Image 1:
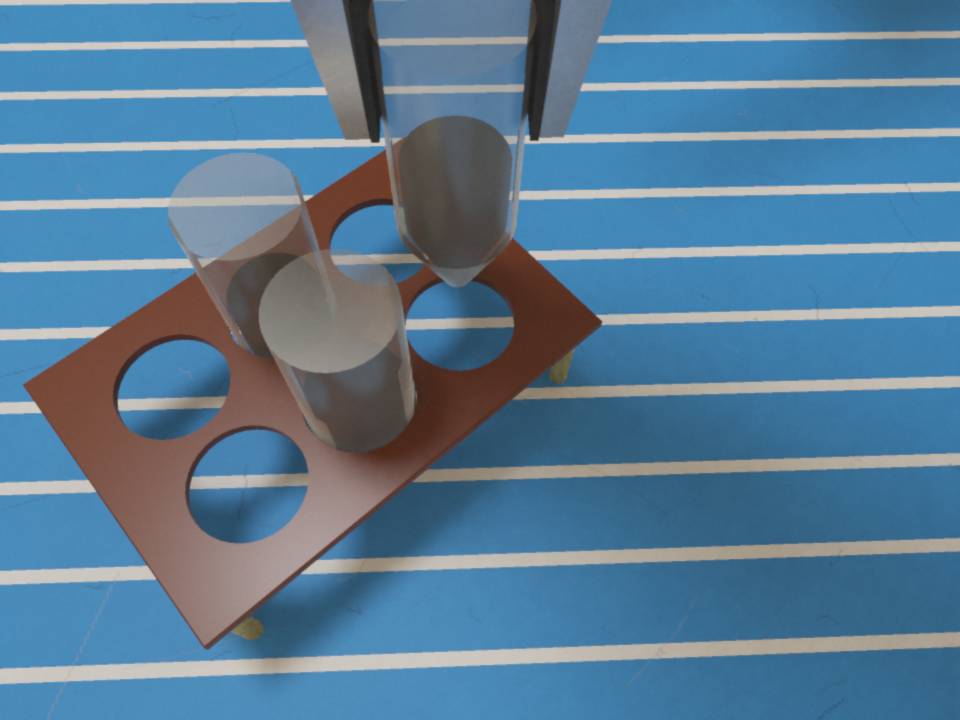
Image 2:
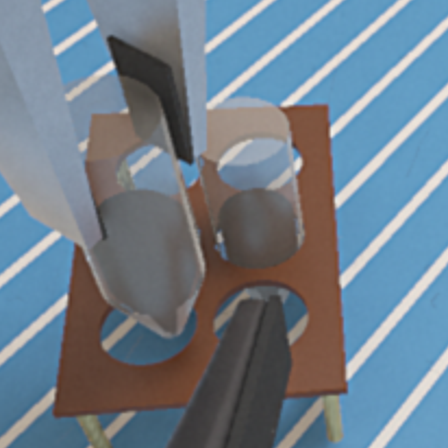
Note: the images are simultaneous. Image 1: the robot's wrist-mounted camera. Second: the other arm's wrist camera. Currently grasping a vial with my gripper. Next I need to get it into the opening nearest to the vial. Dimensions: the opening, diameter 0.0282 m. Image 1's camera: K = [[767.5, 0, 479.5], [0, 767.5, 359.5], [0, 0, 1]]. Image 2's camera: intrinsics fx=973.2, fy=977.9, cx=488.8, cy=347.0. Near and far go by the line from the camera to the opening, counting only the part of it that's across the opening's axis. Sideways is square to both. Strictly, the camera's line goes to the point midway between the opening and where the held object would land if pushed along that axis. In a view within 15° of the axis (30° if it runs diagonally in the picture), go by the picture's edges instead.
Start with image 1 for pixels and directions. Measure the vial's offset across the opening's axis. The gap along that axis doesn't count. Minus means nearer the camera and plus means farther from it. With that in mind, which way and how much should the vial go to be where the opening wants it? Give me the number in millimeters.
-10 mm
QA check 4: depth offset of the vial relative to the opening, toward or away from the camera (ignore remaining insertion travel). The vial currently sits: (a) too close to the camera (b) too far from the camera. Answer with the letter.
b
